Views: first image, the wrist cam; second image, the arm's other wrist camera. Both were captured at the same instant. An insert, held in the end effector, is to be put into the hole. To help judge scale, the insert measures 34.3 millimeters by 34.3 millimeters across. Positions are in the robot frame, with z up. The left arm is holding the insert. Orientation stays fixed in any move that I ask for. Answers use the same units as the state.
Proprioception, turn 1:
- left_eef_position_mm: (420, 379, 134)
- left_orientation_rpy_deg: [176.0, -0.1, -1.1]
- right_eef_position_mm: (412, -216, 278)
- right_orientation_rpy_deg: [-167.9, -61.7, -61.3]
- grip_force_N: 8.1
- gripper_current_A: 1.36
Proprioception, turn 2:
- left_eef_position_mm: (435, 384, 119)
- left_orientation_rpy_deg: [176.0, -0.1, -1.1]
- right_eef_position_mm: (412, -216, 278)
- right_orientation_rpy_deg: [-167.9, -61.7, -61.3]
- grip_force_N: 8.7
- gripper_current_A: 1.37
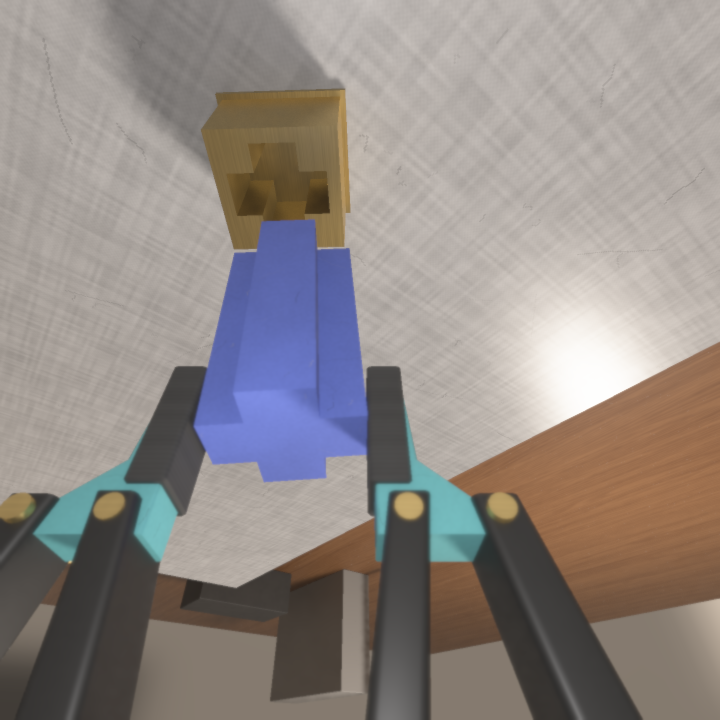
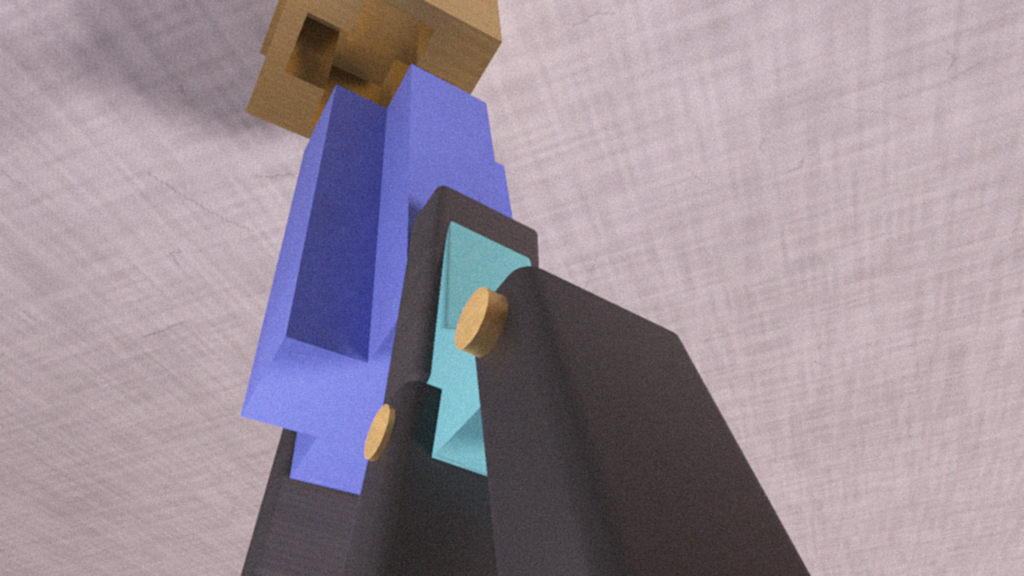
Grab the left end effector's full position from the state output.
(435, 384, 119)
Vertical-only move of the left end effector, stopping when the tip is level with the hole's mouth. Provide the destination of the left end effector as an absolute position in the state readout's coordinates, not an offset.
(435, 384, 81)
